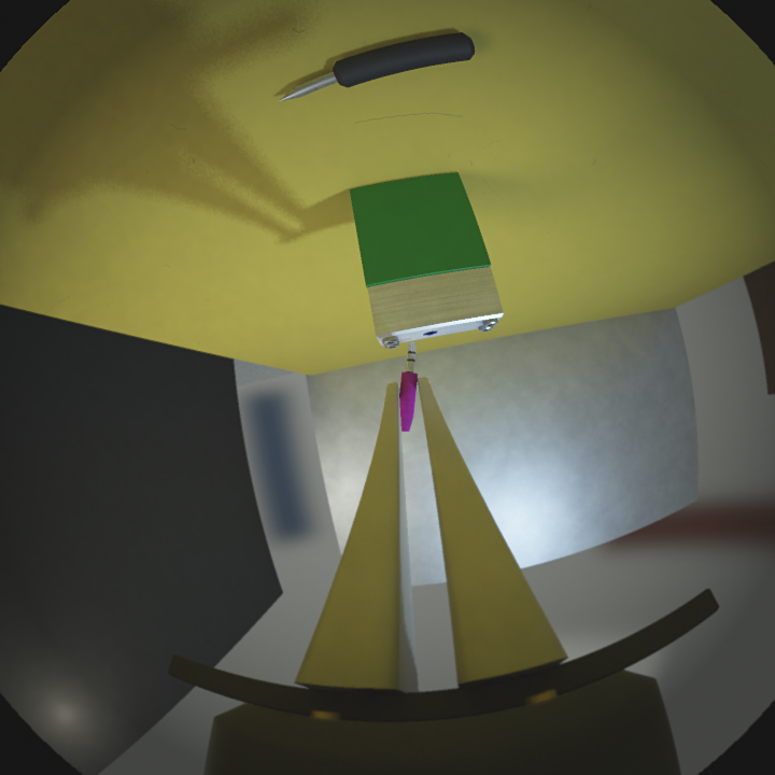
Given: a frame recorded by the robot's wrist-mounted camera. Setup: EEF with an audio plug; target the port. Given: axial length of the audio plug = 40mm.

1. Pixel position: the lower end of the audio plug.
(412, 342)
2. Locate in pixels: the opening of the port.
(430, 333)
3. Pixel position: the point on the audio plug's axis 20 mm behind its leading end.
(408, 386)
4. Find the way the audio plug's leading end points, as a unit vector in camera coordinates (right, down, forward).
[0.10, -0.99, 0.06]
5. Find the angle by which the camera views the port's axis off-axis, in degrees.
77
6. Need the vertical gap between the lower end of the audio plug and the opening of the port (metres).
0.0022
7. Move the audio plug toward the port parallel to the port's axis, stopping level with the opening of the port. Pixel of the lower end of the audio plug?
(411, 338)
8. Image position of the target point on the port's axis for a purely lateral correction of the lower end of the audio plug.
(431, 337)
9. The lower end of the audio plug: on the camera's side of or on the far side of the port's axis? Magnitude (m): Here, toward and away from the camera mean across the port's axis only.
0.0029 m to the far side
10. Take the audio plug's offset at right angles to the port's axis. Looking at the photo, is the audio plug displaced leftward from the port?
Yes
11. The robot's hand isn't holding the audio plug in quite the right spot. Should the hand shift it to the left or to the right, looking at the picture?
It should shift it to the right.
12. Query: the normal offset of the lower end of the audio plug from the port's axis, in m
0.0093
